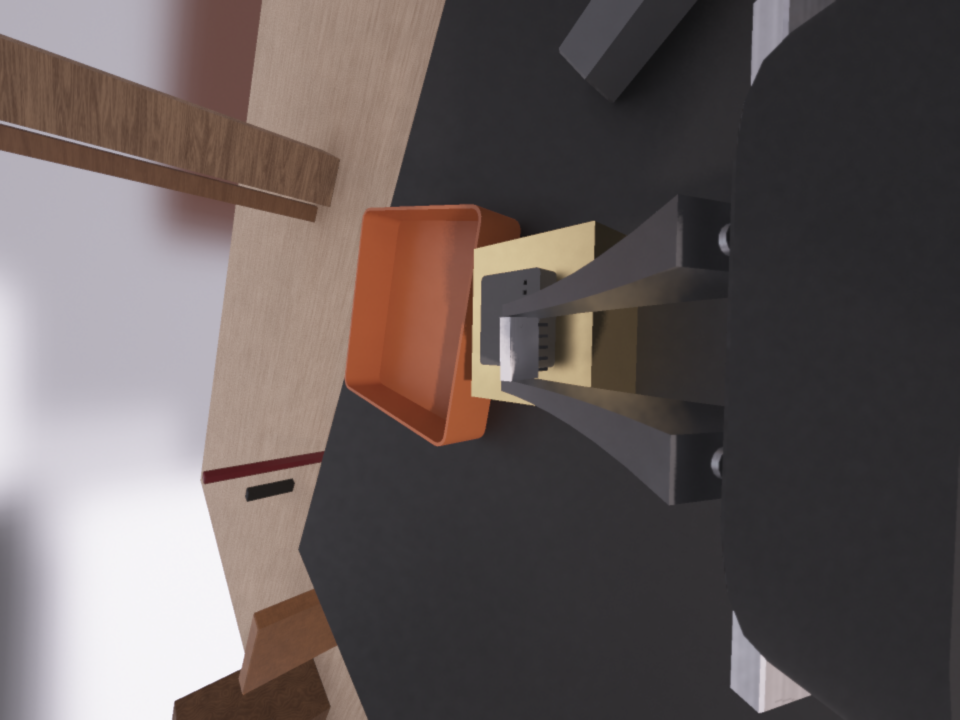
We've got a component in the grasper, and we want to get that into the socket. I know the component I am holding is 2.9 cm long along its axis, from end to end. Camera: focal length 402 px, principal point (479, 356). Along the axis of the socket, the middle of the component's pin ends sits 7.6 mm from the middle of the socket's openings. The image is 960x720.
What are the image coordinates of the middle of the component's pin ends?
(546, 346)
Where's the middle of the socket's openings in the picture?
(524, 302)
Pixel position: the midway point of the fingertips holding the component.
(519, 348)
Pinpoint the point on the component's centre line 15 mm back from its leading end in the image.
(525, 348)
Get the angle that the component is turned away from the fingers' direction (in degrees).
63.7
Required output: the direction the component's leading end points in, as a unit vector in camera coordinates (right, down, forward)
[0.72, -0.05, 0.70]
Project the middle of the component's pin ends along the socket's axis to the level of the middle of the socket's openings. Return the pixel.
(556, 347)
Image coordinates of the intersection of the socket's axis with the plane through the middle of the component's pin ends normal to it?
(514, 301)
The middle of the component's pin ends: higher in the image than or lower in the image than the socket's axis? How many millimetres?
20.5 mm lower
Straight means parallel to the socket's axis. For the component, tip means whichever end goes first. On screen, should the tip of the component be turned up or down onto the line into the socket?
down
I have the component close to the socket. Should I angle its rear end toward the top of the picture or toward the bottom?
Top
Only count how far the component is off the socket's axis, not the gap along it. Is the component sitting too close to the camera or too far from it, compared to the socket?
Too close
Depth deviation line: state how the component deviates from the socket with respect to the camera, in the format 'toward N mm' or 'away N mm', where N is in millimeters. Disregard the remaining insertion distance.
toward 22.1 mm
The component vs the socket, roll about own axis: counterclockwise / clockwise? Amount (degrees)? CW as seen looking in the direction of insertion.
0.0 deg
